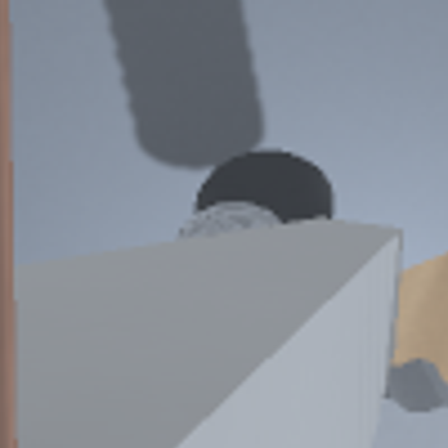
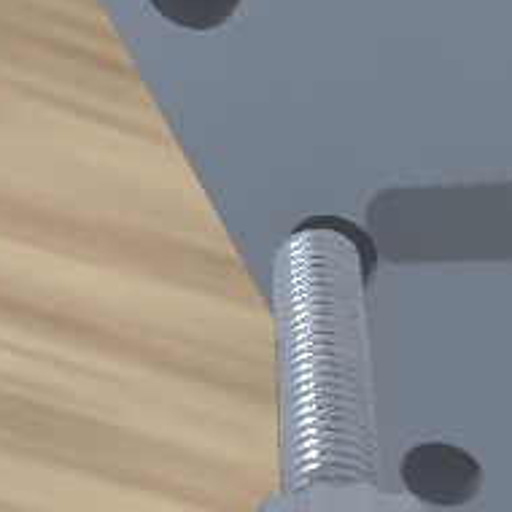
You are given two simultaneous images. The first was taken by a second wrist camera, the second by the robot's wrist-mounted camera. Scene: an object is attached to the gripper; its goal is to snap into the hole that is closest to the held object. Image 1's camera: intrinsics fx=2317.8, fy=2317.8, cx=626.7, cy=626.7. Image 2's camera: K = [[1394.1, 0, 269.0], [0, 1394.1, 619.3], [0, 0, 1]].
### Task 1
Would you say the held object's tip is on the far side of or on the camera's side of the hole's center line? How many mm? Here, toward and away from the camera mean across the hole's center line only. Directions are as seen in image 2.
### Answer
3.0 mm to the camera's side

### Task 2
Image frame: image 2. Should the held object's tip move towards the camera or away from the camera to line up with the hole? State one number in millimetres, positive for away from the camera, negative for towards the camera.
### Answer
3.0

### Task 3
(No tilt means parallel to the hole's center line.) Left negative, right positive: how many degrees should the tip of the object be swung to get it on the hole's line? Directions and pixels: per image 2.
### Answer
16°

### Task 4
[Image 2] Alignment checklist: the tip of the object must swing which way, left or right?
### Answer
right
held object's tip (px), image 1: (234, 260)
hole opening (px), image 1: (265, 208)
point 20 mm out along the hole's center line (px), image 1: (302, 371)
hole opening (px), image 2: (331, 257)
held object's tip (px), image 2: (316, 264)
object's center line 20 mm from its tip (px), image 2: (323, 381)
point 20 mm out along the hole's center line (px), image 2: (286, 363)
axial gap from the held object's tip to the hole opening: 6.3 mm
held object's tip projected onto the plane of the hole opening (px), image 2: (330, 232)
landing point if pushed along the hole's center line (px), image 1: (224, 211)
